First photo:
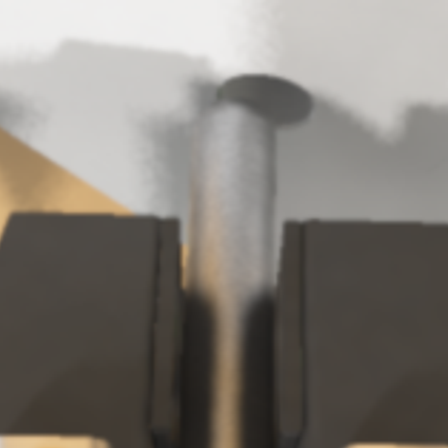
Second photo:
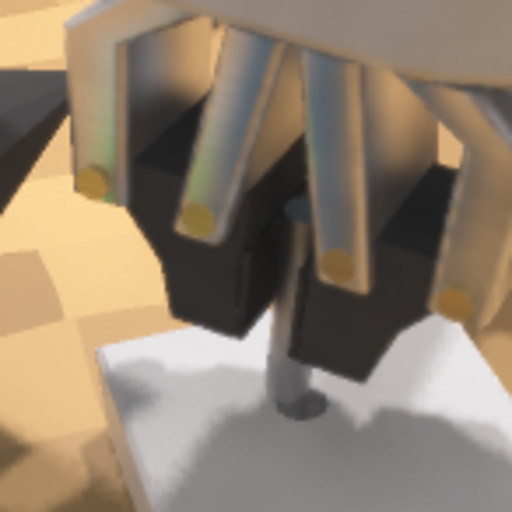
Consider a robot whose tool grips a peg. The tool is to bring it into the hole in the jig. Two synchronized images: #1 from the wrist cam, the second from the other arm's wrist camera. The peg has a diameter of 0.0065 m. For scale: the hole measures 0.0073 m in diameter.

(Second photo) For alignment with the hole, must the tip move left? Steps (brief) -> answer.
Tip at (284, 400), hole at (302, 403)
Gap along the axis ≈ 0.3 mm
Pushed straight in, it lands at (285, 402)
Its miss has a component of 17.1 px left
Scale that way ≈ 7.0 px/mm
Offset = 17.1 / 7.0 = 2.4 mm
Answer: no
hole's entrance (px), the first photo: (266, 103)
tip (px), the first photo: (234, 105)
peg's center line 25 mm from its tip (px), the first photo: (226, 407)
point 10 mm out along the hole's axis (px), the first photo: (244, 216)
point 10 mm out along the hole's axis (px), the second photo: (298, 346)
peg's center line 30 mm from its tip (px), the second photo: (307, 224)
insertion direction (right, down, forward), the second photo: [0.05, 0.79, 0.61]
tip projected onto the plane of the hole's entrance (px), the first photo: (235, 102)

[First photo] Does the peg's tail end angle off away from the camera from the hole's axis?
no
